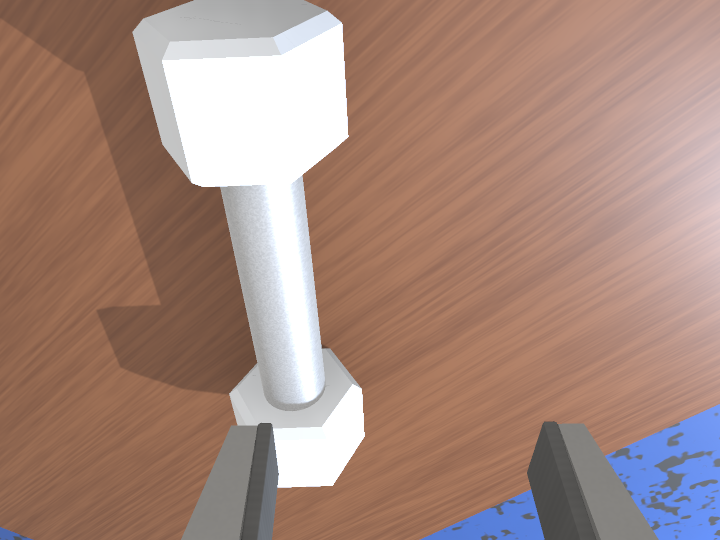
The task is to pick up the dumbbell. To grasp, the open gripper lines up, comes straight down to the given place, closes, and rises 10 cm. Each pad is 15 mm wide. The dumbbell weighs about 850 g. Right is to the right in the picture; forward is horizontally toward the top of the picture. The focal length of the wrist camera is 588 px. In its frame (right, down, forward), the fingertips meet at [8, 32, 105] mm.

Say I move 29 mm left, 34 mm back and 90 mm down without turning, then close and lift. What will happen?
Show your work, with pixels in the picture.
Open fingertips: [225, 279] and [363, 279]
Their height above the table: 21 mm
Way in: clear.
The fingers overlap it by 13 mm from their tips.
Width at the pads: 23 mm
Once gripped, the pads press on it head-on.
Weight: about 850 g
Center of mass: [278, 286], 2 mm horizontally from the middle of where it's gripped
The pads can hold that.
Answer: It's held firmly, and lifts cleanly.

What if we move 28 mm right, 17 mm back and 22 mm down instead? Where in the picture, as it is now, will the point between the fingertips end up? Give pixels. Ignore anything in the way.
[519, 407]

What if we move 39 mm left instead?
[184, 450]

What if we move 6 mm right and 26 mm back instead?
[428, 523]

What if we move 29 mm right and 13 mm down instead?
[549, 389]
